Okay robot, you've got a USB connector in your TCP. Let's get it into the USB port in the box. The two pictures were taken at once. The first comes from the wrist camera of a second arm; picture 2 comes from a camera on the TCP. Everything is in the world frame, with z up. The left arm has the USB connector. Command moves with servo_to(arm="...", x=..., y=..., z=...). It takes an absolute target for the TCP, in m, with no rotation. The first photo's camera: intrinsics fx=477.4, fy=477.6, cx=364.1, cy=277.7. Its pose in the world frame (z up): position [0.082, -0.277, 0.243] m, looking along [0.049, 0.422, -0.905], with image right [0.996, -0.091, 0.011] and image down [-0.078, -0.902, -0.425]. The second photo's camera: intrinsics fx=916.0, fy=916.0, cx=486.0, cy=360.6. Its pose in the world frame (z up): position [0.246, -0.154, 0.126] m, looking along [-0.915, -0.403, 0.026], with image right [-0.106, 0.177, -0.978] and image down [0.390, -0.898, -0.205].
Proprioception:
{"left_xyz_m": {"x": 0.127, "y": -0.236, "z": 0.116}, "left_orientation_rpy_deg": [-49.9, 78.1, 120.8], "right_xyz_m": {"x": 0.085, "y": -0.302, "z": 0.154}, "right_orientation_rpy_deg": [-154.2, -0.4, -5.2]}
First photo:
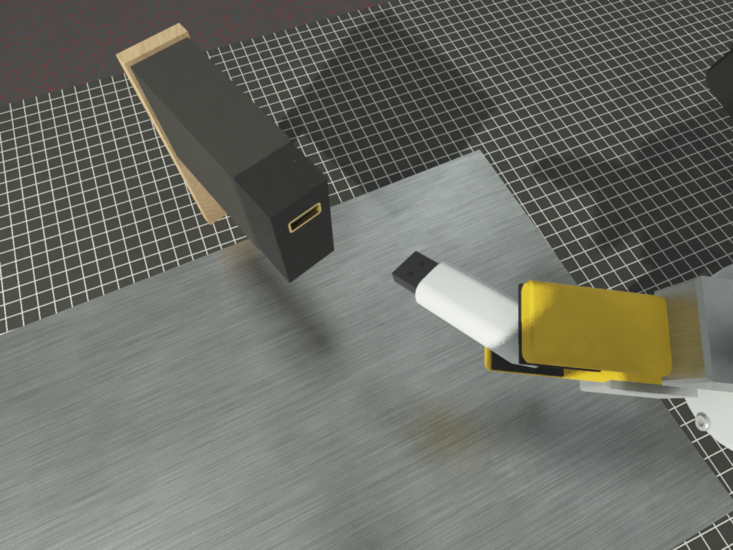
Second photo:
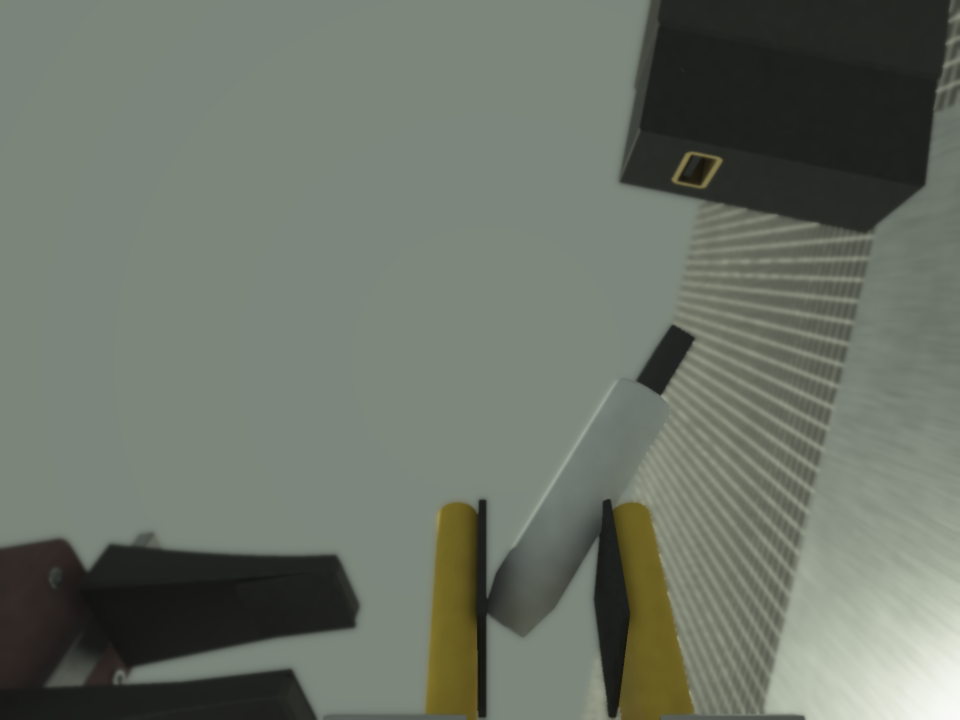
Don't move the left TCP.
servo_to(arm="left", x=0.127, y=-0.236, z=0.116)
